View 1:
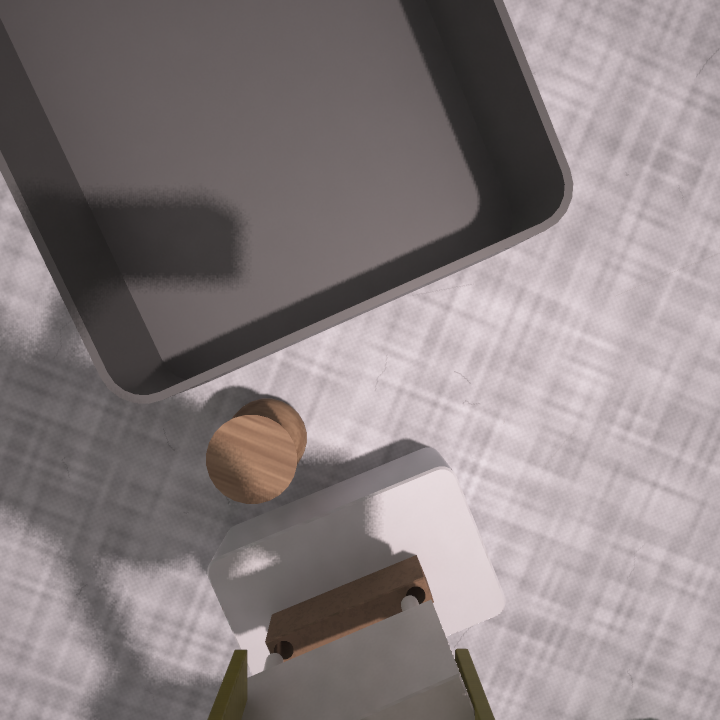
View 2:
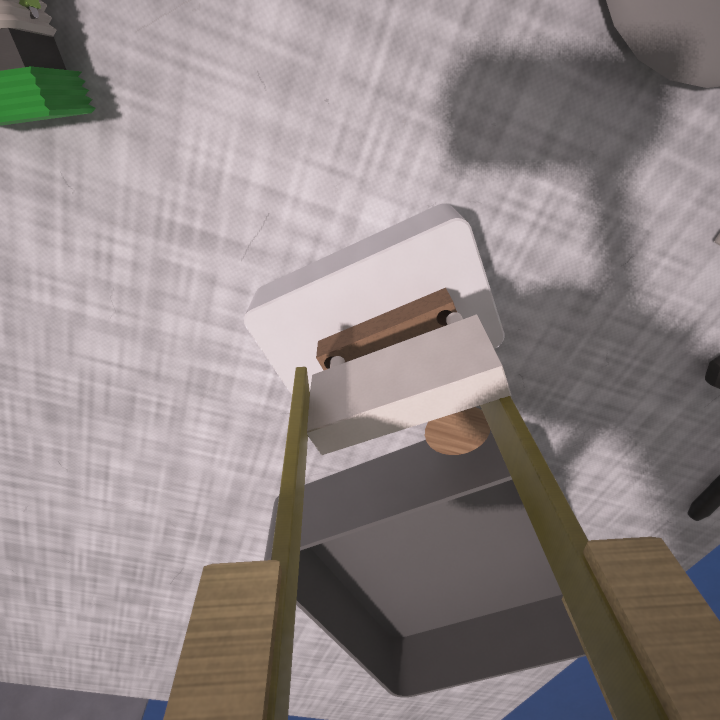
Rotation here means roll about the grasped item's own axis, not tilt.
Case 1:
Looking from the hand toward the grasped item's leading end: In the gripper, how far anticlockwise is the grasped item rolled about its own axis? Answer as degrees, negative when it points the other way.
22
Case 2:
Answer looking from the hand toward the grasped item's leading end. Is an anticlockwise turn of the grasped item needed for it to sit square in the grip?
No
